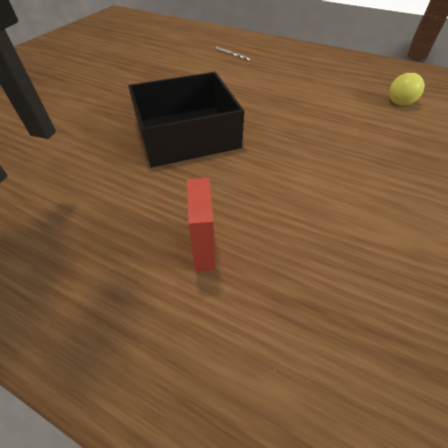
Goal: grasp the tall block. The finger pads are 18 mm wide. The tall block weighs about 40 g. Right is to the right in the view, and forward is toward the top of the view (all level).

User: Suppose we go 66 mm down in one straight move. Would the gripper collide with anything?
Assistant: No.
